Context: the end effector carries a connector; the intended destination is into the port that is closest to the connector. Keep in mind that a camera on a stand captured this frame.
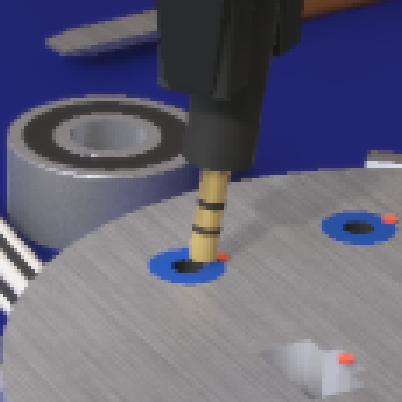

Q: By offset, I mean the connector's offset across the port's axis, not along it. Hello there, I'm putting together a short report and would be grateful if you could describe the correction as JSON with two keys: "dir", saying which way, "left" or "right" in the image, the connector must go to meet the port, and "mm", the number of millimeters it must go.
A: {"dir": "left", "mm": 1.8}
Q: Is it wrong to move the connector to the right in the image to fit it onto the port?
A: Yes
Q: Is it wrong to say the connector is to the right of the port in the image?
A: No
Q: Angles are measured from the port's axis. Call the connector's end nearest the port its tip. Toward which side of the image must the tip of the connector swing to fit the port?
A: Right
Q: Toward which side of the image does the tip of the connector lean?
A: Left
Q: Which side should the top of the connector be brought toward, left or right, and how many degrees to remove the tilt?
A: Left, 6°
